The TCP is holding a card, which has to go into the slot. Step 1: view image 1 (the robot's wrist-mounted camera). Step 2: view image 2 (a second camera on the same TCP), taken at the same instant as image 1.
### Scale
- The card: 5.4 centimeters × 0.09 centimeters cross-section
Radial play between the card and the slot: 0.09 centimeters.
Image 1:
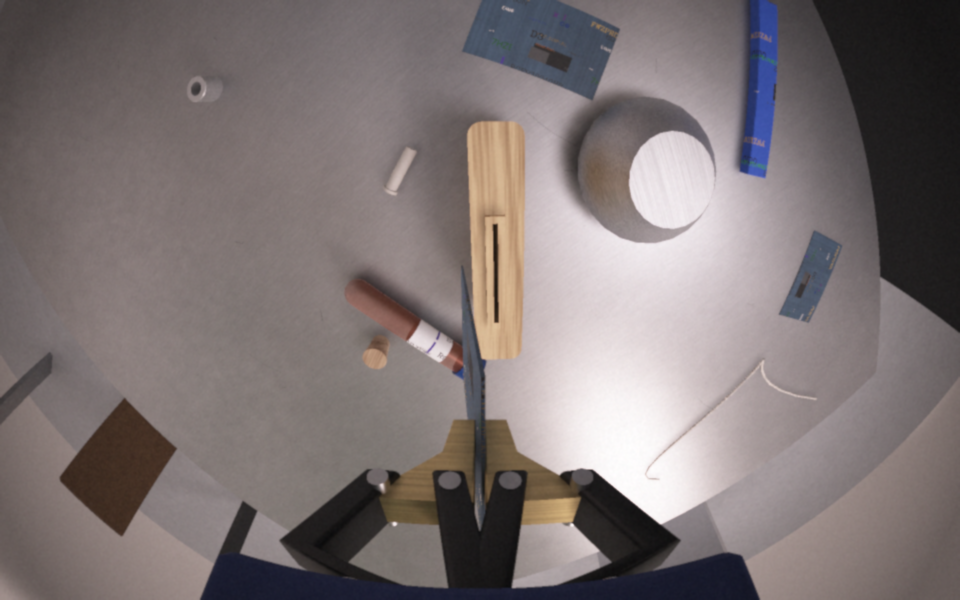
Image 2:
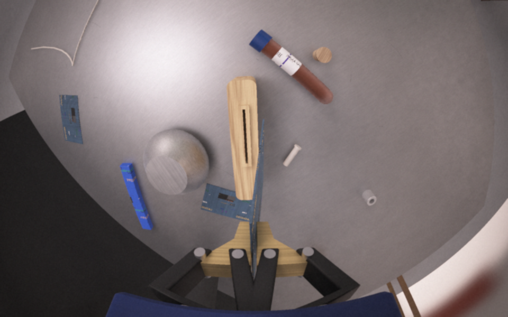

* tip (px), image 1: (463,328)
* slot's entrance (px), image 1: (496,276)
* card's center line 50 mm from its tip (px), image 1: (471,393)
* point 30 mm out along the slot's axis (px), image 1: (498,302)
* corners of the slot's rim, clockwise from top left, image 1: (492,223), (498,223), (498,322), (494,323)
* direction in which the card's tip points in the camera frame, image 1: [-0.09, -0.33, 0.94]
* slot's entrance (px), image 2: (245,137)
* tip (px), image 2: (263,152)
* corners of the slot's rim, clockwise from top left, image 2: (242,109), (245,109), (248,163), (245,163)
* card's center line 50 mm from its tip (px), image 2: (258,200)
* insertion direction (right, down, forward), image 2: [0.00, -0.45, 0.89]
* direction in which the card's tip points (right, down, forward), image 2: [0.09, -0.57, 0.82]
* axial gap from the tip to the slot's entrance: 43.4 mm
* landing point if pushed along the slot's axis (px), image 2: (261,132)
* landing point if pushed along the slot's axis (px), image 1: (466,285)
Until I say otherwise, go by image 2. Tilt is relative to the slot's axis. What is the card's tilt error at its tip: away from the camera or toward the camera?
The tip is off by 8° toward the camera.
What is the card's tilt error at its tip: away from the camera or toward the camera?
The tip is off by 8° toward the camera.
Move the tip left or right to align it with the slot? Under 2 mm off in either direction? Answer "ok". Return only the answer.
left
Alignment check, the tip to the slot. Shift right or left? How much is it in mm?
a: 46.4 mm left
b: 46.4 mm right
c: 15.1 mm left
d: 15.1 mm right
c
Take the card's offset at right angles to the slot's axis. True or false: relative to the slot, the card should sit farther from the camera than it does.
True
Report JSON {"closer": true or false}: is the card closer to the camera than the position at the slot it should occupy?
{"closer": true}
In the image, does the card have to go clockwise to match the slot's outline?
No.
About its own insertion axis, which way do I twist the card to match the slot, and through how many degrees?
Counterclockwise, through 2 degrees.
